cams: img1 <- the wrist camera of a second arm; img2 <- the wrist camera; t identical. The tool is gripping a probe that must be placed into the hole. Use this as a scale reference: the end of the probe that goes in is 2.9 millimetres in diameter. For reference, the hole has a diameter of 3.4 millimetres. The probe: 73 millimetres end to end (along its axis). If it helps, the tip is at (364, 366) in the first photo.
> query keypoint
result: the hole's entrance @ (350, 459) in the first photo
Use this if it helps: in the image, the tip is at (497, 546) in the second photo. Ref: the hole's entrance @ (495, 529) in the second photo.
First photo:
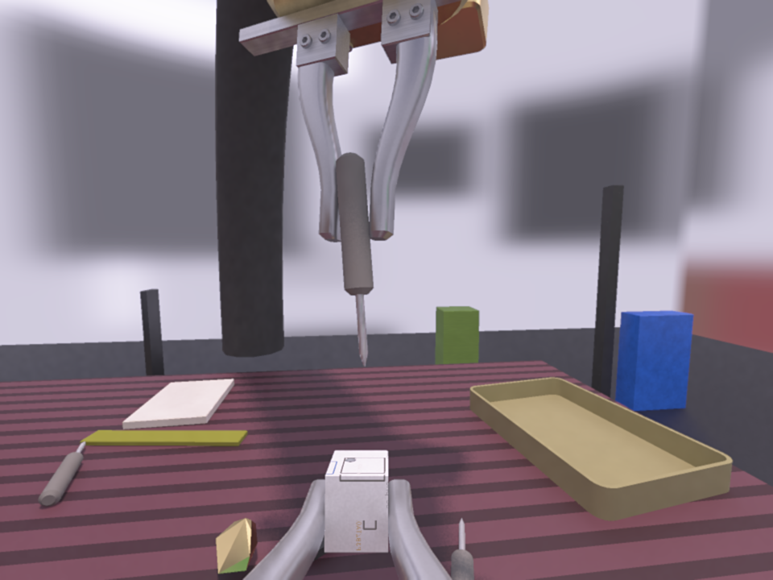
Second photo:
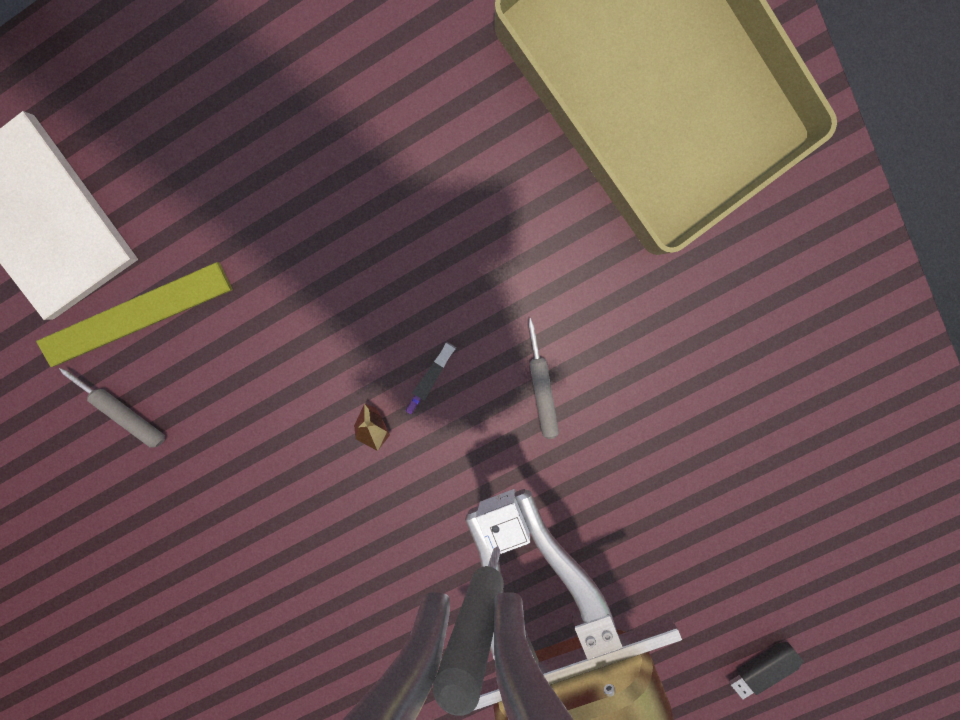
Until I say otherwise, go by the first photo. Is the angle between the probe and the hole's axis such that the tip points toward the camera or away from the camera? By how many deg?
1.8 degrees toward
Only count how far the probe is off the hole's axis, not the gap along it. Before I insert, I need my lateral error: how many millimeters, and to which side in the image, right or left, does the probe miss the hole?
4 mm, right
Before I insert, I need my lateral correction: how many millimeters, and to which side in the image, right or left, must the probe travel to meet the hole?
4 mm, left
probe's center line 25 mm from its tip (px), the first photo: (359, 292)
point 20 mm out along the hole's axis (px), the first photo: (351, 395)
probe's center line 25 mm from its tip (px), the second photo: (488, 580)
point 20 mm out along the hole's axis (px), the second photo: (493, 549)
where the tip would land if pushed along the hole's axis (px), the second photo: (500, 517)
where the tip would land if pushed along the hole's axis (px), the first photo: (364, 454)
